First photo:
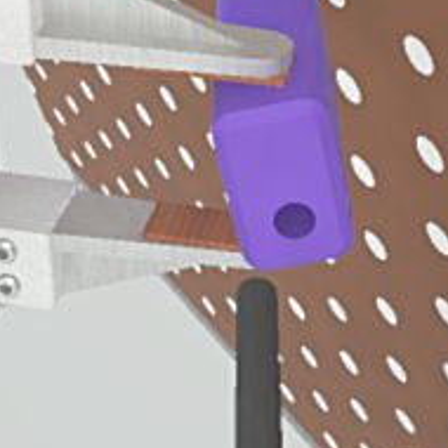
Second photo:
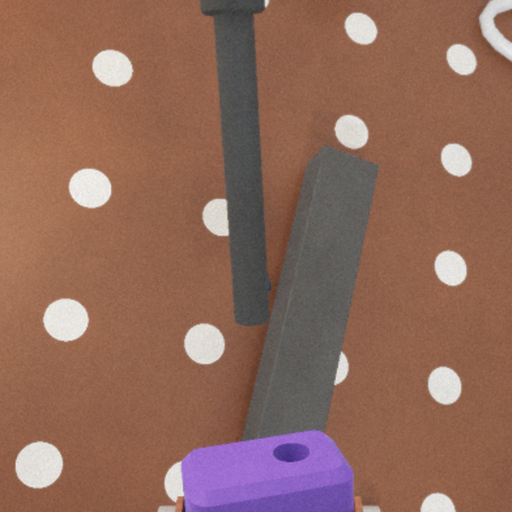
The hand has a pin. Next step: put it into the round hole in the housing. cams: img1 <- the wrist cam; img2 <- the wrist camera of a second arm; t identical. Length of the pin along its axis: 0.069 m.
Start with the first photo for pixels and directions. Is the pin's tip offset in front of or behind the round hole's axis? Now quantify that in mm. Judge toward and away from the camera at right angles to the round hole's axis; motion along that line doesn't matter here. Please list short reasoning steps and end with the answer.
The first photo: tip at x=256, y=294, round hole at x=294, y=221
The second photo: tip at x=252, y=319, round hole at x=291, y=452
Let g be the gap along the axis, d the offset away from the first photo's camera, and s the offset to the right in the first photo
s ≈ -6.2 mm
In the first photo it looks 10.2 mm out along the axis: 0.52 g + 0.85 d + 0.02 s = 10.2
In the second photo it looks 22.2 mm out along the axis: 0.87 g + 0.03 d + 0.5 s = 22.2
Solving: g = 29.3 mm, d = -5.8 mm
Answer: 5.8 mm in front

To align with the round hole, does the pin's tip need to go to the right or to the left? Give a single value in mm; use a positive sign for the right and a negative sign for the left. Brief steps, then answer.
Tip at x=256, y=294, round hole at x=294, y=221
Gap along the axis ≈ 29.5 mm
Pushed straight in, it lands at x=255, y=191
Its miss has a component of 38.0 px to the left
Scale that way ≈ 6.09 px/mm
Offset = 38.0 / 6.09 = 6.2 mm
Answer: +6.2
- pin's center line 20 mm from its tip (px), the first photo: x=257, y=380
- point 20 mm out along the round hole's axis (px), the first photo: x=298, y=289
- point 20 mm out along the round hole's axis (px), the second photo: x=286, y=355
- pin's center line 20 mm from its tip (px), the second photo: x=245, y=202
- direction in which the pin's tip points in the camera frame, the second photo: [0.05, 0.94, 0.33]
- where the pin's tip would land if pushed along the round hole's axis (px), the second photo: x=261, y=472

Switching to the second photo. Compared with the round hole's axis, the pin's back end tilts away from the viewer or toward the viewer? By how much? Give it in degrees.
0°
